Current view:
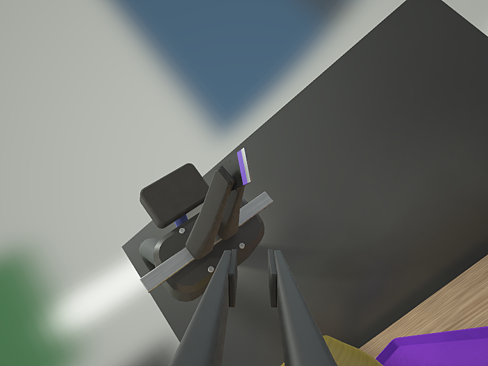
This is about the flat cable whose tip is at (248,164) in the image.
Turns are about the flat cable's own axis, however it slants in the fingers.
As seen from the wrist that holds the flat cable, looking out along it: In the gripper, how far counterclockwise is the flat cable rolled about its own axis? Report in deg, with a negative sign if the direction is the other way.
23
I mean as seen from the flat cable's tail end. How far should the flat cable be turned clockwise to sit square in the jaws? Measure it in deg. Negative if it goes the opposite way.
23
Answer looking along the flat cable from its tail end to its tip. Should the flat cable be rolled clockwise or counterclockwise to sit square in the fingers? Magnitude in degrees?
clockwise, 23 deg
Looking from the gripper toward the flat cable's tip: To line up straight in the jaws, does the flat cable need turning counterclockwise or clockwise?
clockwise
